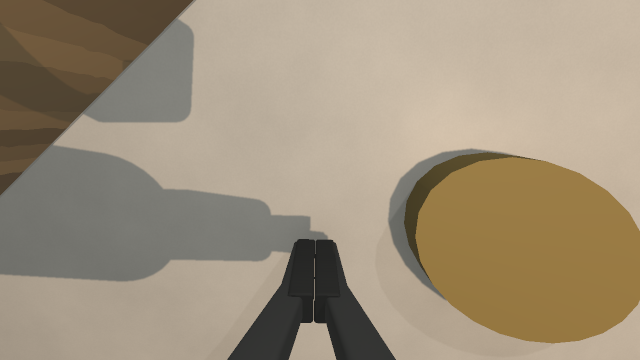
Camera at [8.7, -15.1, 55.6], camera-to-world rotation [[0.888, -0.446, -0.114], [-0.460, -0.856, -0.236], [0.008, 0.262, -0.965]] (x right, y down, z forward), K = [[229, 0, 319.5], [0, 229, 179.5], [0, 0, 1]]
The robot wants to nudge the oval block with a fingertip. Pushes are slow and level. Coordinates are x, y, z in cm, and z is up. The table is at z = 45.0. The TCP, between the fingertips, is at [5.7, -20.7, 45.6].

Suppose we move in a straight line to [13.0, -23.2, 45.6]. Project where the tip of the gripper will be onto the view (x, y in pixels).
[472, 229]

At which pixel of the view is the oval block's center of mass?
[522, 253]

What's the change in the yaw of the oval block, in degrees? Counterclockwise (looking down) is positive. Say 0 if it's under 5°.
-13

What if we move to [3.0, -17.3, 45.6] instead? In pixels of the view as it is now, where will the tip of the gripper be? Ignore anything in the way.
[231, 217]

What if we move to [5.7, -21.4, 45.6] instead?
[322, 262]

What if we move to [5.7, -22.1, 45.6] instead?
[328, 272]
